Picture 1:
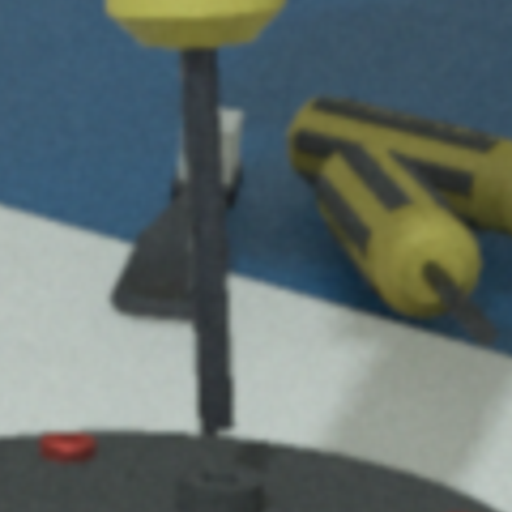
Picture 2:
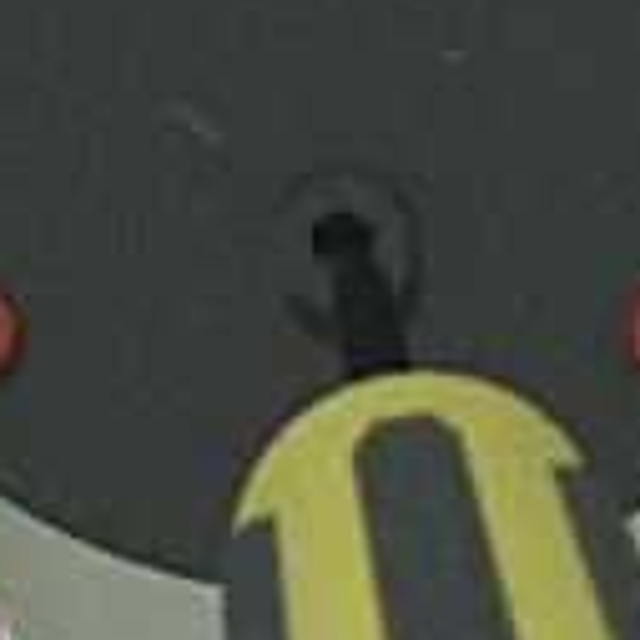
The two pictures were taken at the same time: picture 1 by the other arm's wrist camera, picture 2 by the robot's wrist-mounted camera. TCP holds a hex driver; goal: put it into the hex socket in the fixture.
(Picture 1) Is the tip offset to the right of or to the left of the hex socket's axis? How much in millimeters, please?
left, 1 mm
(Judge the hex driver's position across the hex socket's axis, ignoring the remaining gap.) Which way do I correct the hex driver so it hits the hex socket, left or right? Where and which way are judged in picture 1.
right
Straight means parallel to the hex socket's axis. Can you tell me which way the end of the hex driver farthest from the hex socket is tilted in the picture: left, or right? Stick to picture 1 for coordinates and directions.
Left
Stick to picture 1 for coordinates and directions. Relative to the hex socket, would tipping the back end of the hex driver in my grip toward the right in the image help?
Yes
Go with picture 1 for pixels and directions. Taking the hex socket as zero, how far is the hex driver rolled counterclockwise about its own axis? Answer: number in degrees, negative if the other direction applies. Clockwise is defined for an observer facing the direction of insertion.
0
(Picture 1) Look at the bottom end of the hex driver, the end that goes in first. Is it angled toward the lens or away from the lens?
toward
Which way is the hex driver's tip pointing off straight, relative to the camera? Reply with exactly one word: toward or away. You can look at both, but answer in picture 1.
toward
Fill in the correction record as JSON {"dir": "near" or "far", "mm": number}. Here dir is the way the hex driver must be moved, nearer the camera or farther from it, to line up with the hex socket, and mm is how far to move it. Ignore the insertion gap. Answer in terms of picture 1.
{"dir": "near", "mm": 1}
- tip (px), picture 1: (217, 430)
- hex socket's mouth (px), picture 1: (221, 476)
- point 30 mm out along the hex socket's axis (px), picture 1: (245, 150)
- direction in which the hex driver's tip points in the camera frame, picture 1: [0.05, 0.99, 0.13]
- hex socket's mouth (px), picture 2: (342, 245)
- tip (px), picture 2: (360, 284)
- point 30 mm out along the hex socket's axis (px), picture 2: (297, 433)
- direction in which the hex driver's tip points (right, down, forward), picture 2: [-0.11, -0.42, 0.90]
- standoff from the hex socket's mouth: 4 mm
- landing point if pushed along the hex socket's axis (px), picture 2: (364, 264)
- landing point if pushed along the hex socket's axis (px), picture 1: (214, 470)
